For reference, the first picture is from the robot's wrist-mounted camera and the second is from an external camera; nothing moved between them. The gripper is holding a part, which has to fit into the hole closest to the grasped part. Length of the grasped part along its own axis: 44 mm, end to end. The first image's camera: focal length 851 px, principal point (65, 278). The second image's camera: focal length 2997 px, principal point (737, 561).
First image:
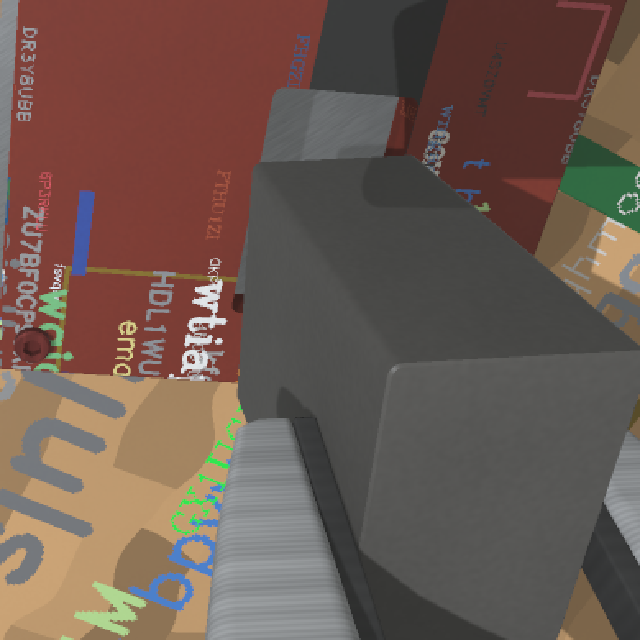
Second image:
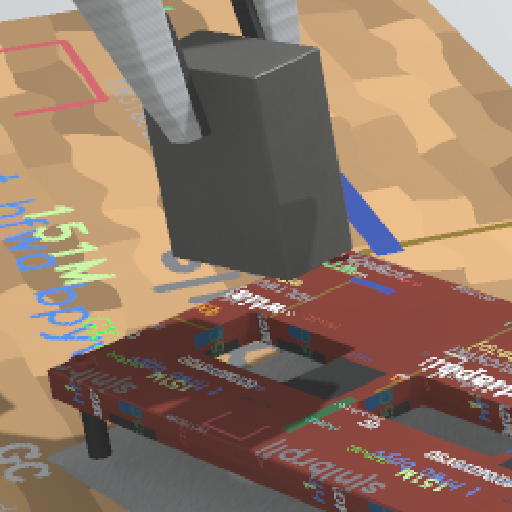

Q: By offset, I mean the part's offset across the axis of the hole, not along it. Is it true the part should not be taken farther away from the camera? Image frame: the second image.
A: Yes
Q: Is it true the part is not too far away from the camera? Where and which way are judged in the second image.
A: No
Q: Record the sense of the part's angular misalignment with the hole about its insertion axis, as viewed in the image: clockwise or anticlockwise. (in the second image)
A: anticlockwise
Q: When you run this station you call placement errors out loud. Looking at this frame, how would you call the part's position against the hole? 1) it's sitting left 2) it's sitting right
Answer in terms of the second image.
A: 2
